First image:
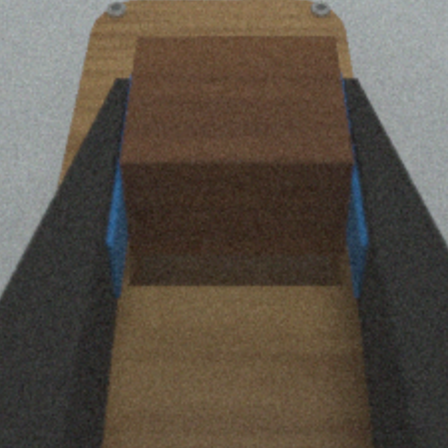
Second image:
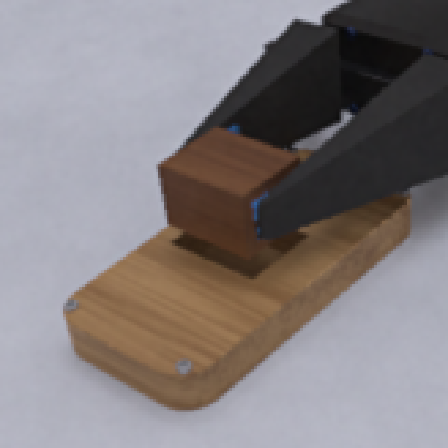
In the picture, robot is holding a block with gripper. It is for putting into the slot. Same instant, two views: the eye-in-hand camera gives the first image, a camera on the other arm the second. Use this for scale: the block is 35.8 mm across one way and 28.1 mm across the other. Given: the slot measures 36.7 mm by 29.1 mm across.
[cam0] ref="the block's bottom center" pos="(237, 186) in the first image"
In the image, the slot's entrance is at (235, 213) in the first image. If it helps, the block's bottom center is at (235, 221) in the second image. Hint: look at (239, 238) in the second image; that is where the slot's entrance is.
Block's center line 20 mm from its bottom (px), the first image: (236, 109)
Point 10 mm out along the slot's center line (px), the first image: (235, 177)
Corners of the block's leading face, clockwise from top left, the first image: (145, 126), (327, 126), (344, 256), (130, 256)
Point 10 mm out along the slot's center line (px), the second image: (236, 214)
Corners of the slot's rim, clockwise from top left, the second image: (169, 242), (227, 201), (309, 235), (252, 279)
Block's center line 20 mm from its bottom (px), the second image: (229, 169)
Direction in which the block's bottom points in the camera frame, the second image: [0.08, 0.69, 0.72]
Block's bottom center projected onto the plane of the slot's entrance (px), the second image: (237, 238)
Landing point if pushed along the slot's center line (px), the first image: (237, 211)
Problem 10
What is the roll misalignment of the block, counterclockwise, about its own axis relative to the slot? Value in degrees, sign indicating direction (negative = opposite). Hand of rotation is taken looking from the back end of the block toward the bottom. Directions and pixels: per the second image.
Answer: 0
